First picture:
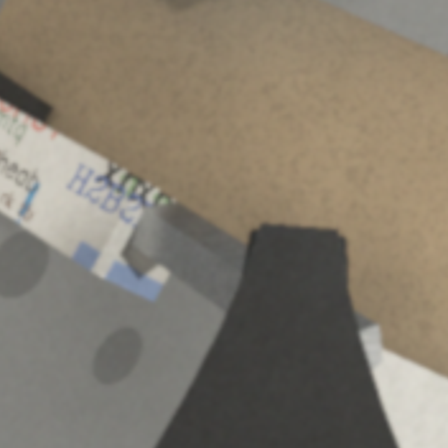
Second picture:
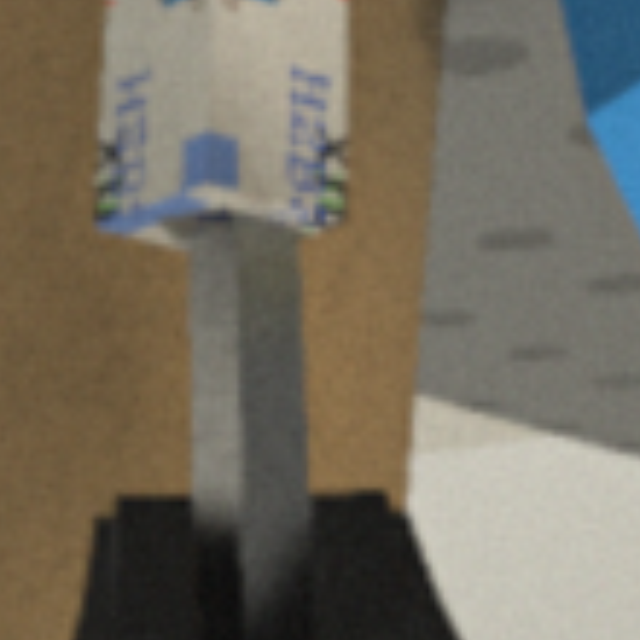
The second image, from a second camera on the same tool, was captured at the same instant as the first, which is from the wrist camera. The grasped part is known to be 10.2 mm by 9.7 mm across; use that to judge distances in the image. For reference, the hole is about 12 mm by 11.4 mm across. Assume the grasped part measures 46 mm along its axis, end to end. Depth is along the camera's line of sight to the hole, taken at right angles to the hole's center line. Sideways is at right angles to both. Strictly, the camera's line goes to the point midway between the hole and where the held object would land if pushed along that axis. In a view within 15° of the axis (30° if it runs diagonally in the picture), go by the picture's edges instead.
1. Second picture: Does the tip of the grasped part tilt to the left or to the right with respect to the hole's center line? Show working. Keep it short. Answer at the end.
Tip at [247, 240]
30 mm back along its center line: [255, 547]
If it were straight, that would be at [237, 557]
The difference has a component of 17.0 px to the right
At about 11.73 px/mm, that's 17.0 / 11.73 = 1.4 mm
Its back end leans asin(1.4 / 30) = 3° that way, so its tip points to the left
Answer: Left
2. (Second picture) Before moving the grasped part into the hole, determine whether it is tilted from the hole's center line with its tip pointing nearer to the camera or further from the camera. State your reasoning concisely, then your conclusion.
If it were straight, the grasped part would be seen about 73° from end-on
It's seen about 65° from end-on
Its back end leans 73 - 65 = 8° nearer to the camera, so its tip points further from the camera
Answer: Further
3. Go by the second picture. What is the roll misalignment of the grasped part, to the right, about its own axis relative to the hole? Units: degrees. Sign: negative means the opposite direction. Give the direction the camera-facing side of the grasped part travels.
-16
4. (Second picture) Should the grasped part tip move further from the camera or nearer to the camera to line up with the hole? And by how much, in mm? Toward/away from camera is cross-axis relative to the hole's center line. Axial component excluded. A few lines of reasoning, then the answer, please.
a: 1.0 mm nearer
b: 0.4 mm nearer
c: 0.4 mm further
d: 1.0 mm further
The second picture: tip at [247, 240], hole at [219, 227]
The first picture: tip at [158, 229], hole at [149, 243]
Let g be the gap along the axis, d the offset away from the second picture's camera, and s the offset to the right in the second picture
s ≈ 2.7 mm
In the second picture it looks 1.1 mm out along the axis: 0.96 g + 0.3 d = 1.1
In the first picture it looks -2.7 mm across the axis (down is positive): -0.64 d - 0.77 s = -2.7
Solving: g = 0.8 mm, d = 1.0 mm
Answer: a
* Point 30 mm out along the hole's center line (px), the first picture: [289, 324]
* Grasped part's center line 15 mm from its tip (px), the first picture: [214, 267]
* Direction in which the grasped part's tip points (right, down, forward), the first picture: [-0.66, -0.26, 0.70]
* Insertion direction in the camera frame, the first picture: [-0.76, -0.29, 0.59]
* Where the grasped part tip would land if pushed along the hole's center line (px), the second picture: [248, 231]
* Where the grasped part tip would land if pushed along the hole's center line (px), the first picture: [155, 227]
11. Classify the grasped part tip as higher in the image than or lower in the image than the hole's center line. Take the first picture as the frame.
Higher
